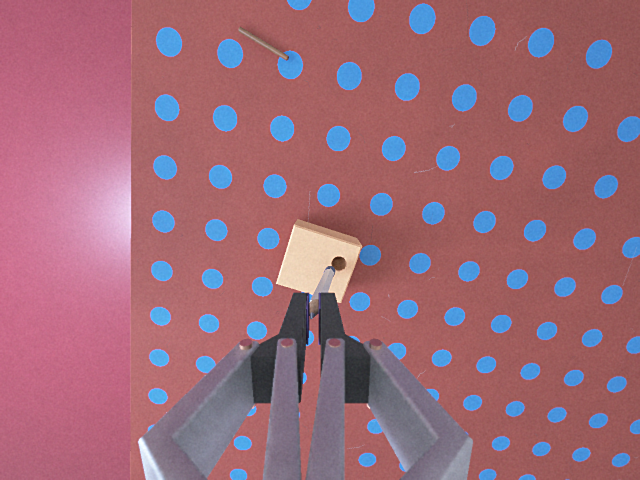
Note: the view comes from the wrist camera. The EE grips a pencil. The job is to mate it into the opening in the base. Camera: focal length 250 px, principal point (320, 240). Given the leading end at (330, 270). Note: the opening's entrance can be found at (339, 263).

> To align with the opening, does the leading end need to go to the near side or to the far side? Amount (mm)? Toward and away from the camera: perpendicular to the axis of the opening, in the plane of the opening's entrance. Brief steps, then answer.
Leading end at (330, 270), opening at (339, 263)
Gap along the axis ≈ 0.8 mm
Pushed straight in, it lands at (330, 270)
Its miss has a component of 5.3 px to the far side
Scale that way ≈ 1.01 px/mm
Offset = 5.3 / 1.01 = 5.2 mm
Final answer: near side, 5.2 mm
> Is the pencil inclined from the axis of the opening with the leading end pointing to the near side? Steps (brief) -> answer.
Leading end at (330, 270)
50 mm back along its center line: (323, 287)
If it were straight, that would be at (332, 293)
The difference has a component of 7.5 px to the near side
At about 1.25 px/mm, that's 7.5 / 1.25 = 6.0 mm
Its back end leans asin(6.0 / 50) = 7° that way, so its leading end points to the far side
Final answer: no
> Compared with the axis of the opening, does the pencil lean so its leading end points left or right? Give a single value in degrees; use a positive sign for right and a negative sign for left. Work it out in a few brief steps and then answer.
Leading end at (330, 270)
50 mm back along its center line: (323, 287)
If it were straight, that would be at (332, 293)
The difference has a component of 7.9 px left
At about 1.33 px/mm, that's 7.9 / 1.33 = 5.9 mm
Its back end leans asin(5.9 / 50) = 7° that way, so its leading end points right
Final answer: 7
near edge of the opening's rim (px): (337, 256)
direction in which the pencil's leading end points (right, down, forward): [0.14, -0.12, 0.98]
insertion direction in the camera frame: [0.00, -0.22, 0.98]
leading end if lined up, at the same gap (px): (339, 263)
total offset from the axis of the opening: 10.8 mm
